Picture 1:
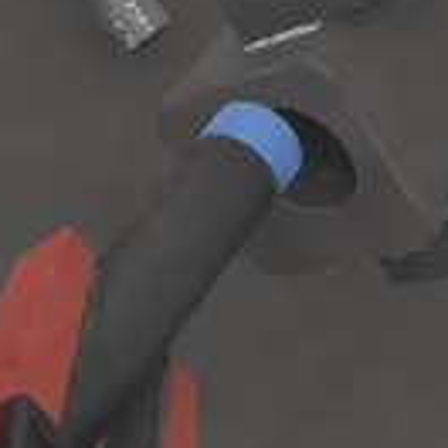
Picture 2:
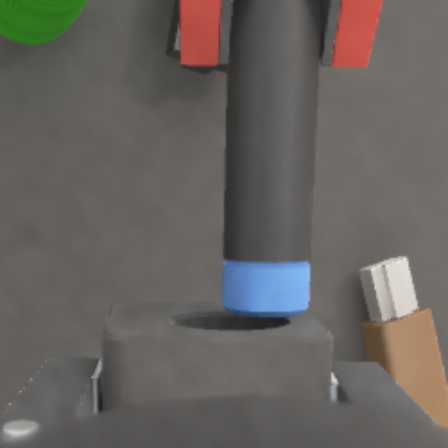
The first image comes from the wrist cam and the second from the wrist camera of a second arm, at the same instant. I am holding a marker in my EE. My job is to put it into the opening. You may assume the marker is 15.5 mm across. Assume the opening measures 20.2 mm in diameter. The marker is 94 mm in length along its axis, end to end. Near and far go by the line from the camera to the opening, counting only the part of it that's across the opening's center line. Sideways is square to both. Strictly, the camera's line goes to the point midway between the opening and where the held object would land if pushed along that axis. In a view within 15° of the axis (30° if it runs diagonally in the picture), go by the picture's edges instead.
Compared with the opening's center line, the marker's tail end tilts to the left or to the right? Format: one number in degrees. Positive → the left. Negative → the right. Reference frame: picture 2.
0.0
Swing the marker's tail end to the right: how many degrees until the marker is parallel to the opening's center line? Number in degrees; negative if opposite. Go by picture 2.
0.0
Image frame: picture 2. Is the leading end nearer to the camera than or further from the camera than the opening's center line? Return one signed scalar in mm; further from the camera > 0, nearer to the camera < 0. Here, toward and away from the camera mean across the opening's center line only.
2
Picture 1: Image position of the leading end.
[261, 137]
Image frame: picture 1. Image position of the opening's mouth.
[295, 162]
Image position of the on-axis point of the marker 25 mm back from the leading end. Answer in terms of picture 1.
[183, 238]
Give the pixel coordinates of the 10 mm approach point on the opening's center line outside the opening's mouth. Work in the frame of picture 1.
[266, 201]
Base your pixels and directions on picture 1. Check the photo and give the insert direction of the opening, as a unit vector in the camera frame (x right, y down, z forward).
[0.46, -0.67, 0.57]
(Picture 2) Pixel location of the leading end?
[264, 311]
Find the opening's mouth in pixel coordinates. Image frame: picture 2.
[229, 320]
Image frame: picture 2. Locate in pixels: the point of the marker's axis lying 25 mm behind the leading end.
[269, 167]
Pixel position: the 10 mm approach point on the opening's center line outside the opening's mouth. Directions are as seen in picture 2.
[230, 263]
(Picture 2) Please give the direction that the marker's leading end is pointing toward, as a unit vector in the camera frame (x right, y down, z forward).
[-0.01, 0.96, 0.27]
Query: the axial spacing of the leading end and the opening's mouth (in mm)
1
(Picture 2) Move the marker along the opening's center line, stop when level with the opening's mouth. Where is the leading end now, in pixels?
[264, 318]
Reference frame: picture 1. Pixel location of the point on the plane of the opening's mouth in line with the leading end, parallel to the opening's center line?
[265, 132]
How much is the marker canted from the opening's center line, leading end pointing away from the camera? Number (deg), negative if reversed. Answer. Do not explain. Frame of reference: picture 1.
0.0
